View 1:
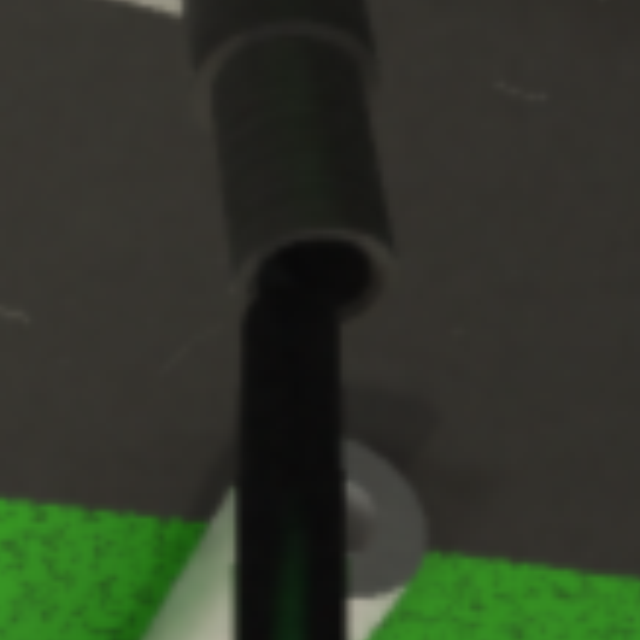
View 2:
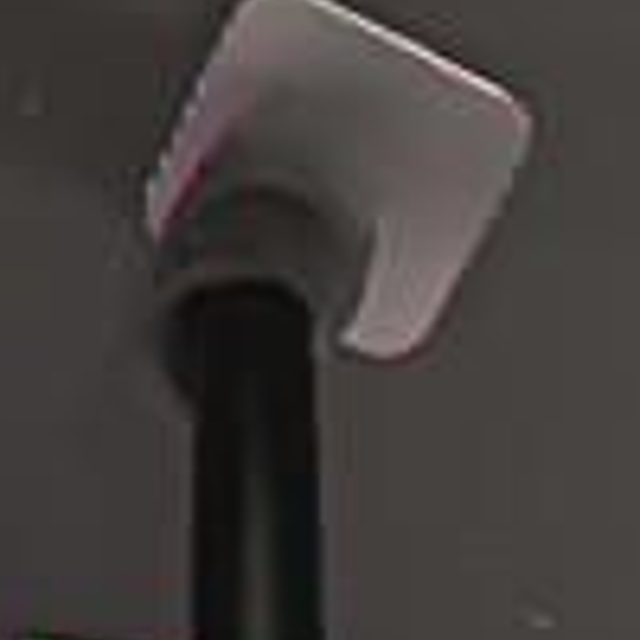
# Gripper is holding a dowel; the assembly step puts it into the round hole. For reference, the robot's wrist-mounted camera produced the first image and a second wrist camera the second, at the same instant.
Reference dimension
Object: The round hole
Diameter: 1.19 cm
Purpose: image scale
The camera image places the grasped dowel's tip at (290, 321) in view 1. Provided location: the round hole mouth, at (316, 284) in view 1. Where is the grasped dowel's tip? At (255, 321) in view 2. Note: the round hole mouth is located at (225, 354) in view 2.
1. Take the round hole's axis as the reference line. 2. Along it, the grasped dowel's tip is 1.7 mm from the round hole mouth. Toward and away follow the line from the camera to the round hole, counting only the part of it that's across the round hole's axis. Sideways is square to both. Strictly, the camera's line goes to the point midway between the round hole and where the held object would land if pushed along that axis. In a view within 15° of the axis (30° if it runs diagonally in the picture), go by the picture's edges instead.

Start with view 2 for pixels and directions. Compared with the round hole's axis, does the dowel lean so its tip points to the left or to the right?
left

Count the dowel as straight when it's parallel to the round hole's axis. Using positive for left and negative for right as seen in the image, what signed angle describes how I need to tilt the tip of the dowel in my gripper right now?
-11.5°

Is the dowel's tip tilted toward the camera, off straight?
Yes.

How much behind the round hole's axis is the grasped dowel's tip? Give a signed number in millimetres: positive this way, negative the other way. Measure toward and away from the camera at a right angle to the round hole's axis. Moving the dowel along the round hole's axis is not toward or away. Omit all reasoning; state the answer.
-4.3

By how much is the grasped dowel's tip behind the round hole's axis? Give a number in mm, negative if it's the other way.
-4.3
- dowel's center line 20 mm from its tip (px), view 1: (290, 438)
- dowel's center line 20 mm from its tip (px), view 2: (255, 463)
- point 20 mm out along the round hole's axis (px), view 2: (195, 429)
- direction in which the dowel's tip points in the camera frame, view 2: [0.00, -0.72, 0.70]
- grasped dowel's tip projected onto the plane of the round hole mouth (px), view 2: (258, 315)
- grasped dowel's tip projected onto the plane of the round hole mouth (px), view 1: (288, 308)

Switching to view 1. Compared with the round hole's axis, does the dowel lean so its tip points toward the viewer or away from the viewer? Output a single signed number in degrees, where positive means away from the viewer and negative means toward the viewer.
17.8

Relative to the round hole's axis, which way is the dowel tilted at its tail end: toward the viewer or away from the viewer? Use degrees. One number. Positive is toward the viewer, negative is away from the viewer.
17.8
